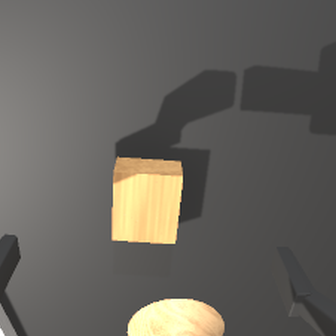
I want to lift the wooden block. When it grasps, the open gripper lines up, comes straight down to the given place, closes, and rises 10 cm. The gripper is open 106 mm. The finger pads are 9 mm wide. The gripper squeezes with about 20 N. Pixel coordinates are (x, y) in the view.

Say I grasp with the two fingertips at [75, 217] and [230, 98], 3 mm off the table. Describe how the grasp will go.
It slips out as the fingers close.
